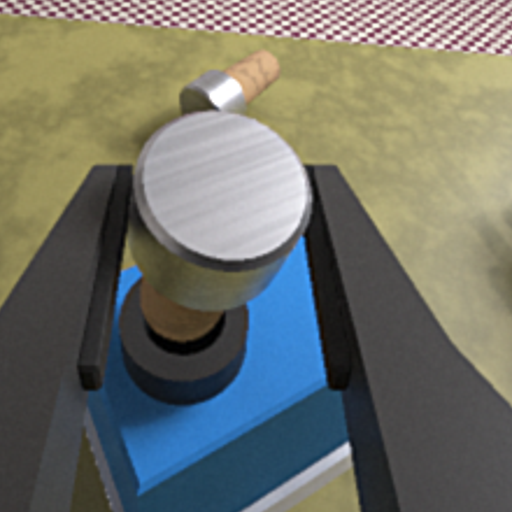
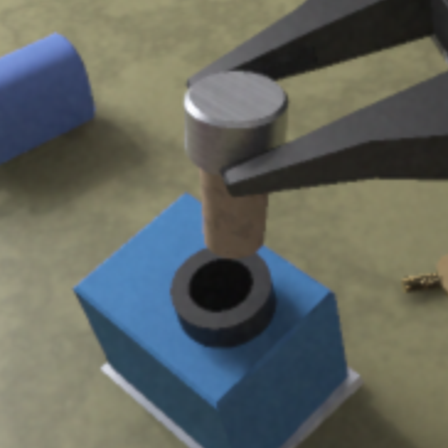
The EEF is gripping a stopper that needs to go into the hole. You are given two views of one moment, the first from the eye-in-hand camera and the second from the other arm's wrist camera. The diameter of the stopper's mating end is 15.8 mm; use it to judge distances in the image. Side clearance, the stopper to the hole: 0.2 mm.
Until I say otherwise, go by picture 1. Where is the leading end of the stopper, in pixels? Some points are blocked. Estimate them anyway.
(181, 296)
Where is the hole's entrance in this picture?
(184, 314)
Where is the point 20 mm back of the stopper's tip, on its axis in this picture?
(200, 246)
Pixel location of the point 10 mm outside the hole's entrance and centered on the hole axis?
(184, 283)
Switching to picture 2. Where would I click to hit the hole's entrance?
(220, 284)
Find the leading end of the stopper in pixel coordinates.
(234, 238)
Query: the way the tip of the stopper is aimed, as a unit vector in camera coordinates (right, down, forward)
[-0.02, 0.81, 0.58]
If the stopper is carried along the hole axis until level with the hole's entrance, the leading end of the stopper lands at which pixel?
(244, 277)
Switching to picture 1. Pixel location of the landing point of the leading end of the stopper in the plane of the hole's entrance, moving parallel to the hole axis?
(181, 345)
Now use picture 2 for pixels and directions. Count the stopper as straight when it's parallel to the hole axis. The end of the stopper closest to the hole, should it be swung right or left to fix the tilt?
It should be swung right.
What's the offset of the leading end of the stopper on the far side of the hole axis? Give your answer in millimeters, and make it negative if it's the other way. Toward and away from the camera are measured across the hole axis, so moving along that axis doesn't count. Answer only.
0.2
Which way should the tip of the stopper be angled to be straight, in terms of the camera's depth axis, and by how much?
Away from the camera, 10°
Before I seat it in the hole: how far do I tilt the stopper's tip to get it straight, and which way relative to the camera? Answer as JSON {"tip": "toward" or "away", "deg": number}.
{"tip": "away", "deg": 10}
